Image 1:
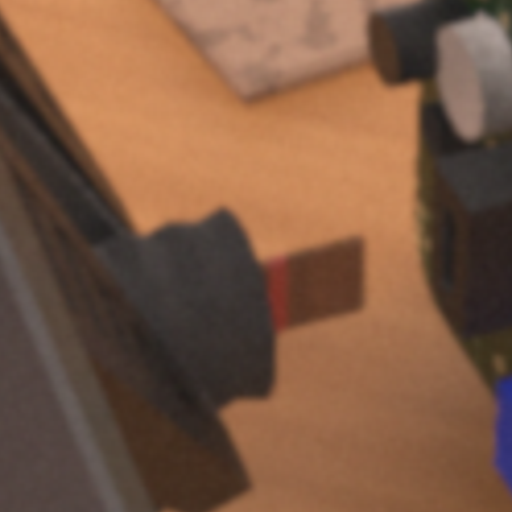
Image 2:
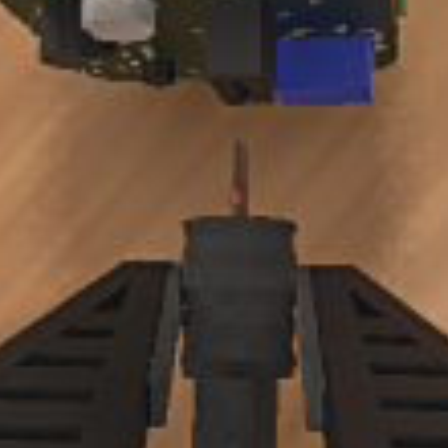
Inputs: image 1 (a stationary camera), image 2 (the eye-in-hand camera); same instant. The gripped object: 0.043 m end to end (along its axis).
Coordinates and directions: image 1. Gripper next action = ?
It's lined up and straight, so guide it straight in.
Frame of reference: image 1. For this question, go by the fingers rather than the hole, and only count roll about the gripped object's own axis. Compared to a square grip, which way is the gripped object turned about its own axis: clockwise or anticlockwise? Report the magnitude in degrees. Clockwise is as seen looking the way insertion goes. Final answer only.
11° anticlockwise
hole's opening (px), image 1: [448, 250]
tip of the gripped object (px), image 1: [362, 272]
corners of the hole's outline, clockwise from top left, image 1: [445, 203], [454, 217], [451, 297], [441, 283]
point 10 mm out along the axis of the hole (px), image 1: [298, 289]
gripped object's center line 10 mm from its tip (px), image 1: [211, 312]
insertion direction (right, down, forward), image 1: [0.92, -0.20, 0.33]
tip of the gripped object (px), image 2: [240, 146]
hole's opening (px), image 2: [241, 90]
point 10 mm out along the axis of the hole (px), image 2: [240, 188]
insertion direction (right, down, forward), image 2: [0.02, -0.98, 0.18]
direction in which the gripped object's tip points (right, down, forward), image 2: [0.01, -0.98, 0.17]
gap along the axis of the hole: 5.8 mm
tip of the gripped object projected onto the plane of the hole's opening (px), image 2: [241, 90]
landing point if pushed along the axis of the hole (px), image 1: [448, 250]
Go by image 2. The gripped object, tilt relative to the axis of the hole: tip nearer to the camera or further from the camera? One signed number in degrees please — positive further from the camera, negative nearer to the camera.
0
